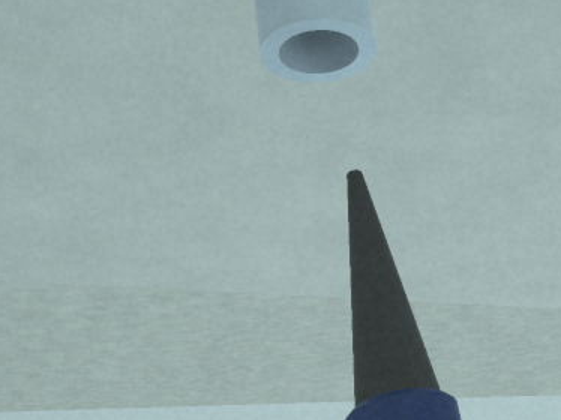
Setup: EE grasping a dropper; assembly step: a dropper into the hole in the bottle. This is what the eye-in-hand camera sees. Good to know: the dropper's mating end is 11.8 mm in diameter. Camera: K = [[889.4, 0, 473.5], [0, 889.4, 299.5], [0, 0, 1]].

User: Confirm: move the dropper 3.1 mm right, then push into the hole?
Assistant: No. That move goes the wrong way. Swing the dropper's rear end 3° left and 11° to the far side, pivoting on its leading end. Shift the dropper 3.1 mm left. Then guide it straight in.
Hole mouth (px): (319, 52)
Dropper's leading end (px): (354, 174)
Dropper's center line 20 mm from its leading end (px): (377, 291)
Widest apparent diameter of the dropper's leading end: 16 px
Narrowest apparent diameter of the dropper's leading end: 9 px
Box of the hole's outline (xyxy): [278, 30, 358, 73]
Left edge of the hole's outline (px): (278, 56)
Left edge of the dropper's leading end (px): (346, 175)
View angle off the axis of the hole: 58°
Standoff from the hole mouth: 21.1 mm
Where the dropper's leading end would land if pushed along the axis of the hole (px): (338, 50)
